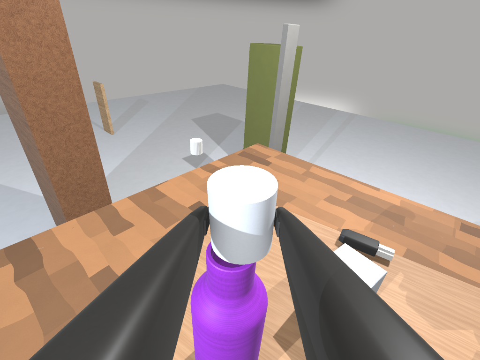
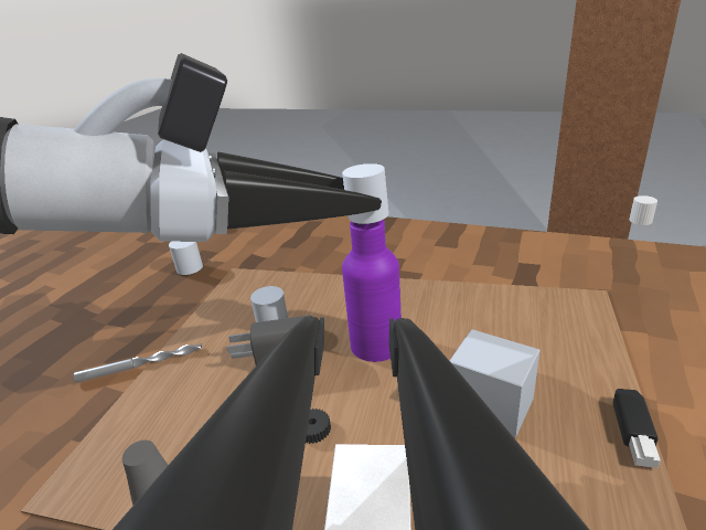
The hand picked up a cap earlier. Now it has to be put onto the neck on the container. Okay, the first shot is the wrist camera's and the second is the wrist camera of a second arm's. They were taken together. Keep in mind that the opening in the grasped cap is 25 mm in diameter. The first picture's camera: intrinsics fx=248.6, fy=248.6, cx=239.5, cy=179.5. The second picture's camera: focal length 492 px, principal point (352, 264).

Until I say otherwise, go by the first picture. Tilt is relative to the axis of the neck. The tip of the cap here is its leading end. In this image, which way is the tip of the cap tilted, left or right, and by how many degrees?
Right, 2 degrees
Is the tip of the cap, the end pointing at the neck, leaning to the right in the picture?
Yes
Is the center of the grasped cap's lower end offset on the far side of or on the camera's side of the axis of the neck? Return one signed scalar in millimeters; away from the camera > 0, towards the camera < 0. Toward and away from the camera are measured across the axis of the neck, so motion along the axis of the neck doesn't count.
0.2
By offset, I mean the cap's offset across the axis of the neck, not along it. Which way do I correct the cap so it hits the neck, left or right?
left
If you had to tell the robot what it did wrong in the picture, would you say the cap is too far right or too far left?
I'd say it's too far right.
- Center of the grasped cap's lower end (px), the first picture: (241, 240)
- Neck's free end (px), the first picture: (231, 250)
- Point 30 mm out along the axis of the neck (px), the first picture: (234, 198)
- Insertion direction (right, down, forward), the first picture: [-0.05, 0.86, 0.51]
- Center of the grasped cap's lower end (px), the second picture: (368, 215)
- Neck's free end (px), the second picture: (366, 222)
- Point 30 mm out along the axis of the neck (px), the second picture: (363, 180)
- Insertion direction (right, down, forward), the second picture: [0.08, 0.86, 0.50]
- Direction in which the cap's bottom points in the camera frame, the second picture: [0.12, 0.87, 0.47]
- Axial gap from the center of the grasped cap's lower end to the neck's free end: 6.7 mm
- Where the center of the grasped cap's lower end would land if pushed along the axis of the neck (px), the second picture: (369, 224)
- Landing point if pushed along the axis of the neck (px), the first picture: (240, 250)
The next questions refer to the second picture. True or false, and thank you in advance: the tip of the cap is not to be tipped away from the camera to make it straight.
False
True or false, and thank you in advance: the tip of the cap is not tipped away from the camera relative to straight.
True
